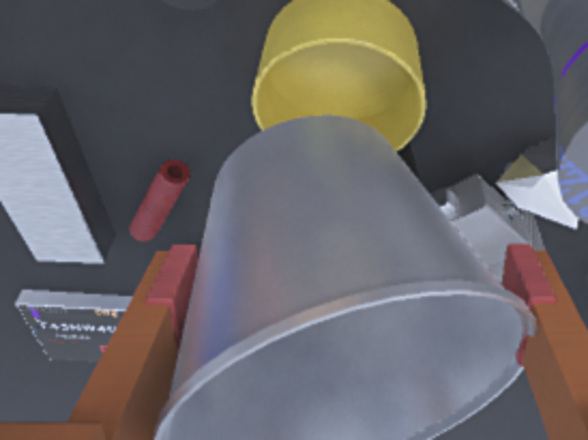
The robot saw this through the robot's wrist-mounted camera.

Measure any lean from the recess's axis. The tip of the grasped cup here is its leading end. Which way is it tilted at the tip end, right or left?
left

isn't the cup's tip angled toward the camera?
no

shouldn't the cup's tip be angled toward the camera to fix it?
yes

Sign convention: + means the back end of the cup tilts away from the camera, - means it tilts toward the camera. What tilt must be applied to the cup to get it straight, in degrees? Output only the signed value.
+4

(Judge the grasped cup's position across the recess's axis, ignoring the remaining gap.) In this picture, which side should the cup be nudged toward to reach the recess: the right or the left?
It should be nudged toward the right.

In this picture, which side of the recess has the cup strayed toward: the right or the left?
It has strayed toward the left.

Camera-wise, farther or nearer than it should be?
Farther

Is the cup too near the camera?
No
